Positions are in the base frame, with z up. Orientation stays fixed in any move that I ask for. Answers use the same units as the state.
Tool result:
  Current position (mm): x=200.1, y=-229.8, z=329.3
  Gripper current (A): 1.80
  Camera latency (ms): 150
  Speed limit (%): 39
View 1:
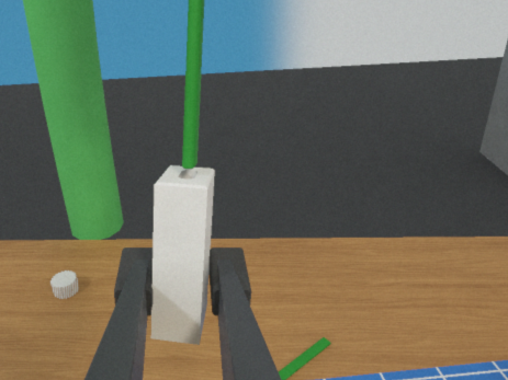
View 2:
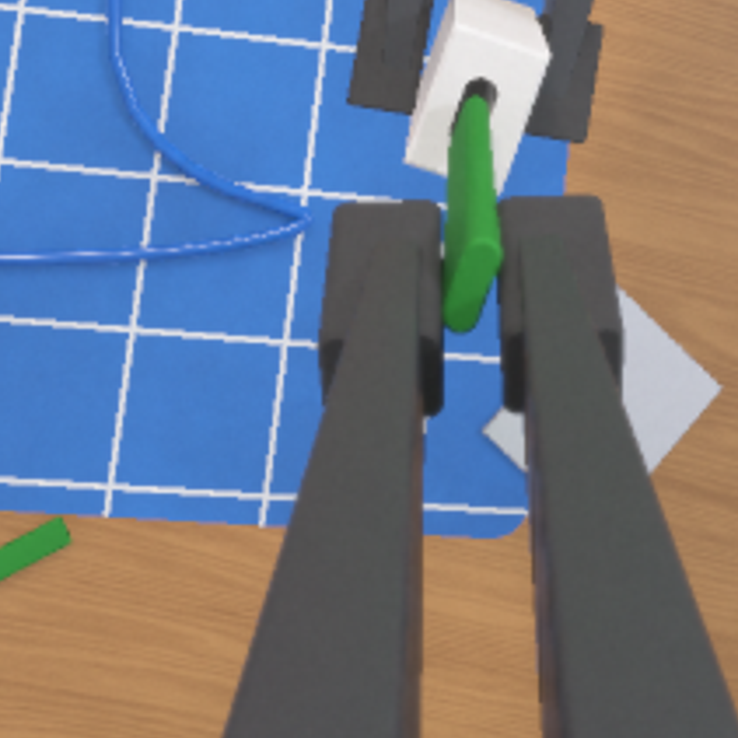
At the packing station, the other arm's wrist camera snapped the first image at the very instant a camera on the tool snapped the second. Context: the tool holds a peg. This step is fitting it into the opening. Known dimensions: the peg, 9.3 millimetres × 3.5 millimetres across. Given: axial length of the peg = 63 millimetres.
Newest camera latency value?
150 ms
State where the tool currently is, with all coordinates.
x=200.1, y=-229.8, z=329.3
